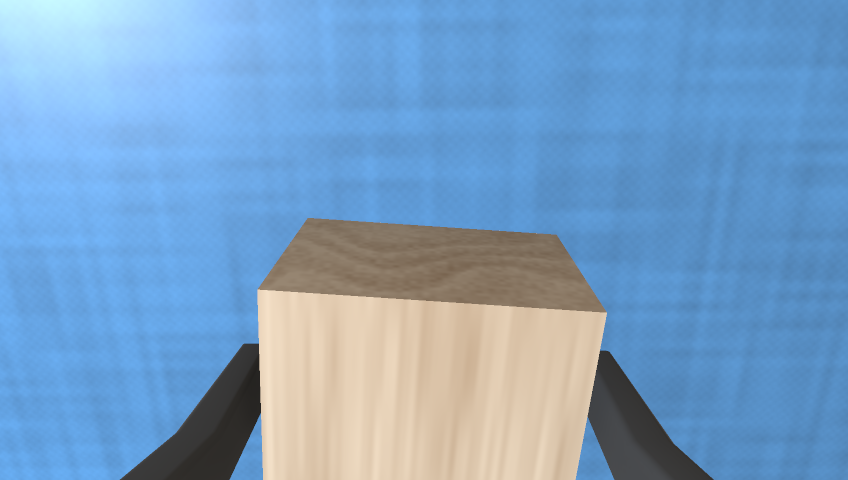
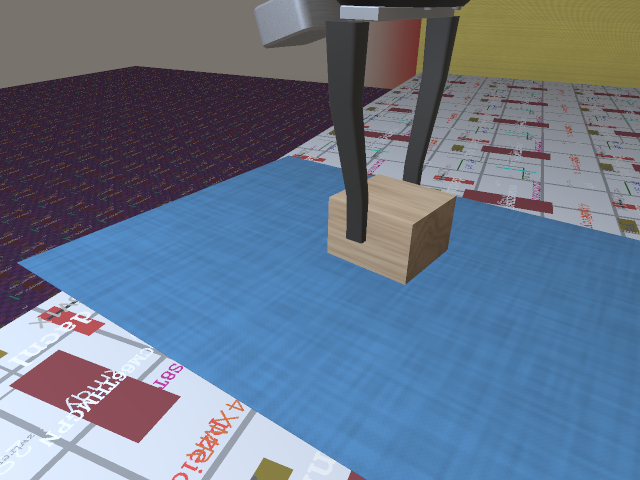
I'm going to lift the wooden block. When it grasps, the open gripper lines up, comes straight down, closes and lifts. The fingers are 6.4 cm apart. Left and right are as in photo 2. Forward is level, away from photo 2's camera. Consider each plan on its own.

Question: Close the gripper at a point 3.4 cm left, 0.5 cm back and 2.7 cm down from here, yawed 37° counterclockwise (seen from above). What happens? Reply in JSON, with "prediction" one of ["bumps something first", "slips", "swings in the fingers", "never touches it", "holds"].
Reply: {"prediction": "bumps something first"}

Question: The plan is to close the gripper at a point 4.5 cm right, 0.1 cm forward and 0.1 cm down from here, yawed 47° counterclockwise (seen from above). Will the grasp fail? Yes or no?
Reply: Yes

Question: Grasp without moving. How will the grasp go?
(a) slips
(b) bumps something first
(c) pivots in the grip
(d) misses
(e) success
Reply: e

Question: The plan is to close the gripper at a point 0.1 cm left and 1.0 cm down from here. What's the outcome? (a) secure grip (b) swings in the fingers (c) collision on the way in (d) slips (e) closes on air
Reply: a

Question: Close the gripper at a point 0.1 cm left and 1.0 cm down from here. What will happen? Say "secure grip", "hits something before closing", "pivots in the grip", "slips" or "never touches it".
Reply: secure grip

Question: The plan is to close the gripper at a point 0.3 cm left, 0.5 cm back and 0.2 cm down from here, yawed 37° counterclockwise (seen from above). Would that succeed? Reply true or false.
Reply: false

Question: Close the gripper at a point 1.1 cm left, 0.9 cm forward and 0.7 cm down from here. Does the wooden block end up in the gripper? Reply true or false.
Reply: true

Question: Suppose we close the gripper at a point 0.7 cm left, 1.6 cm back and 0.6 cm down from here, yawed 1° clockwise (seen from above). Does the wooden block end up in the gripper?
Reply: No.

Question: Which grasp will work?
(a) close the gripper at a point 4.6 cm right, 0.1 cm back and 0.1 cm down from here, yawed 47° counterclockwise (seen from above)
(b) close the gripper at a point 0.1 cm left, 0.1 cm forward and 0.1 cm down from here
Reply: (b)
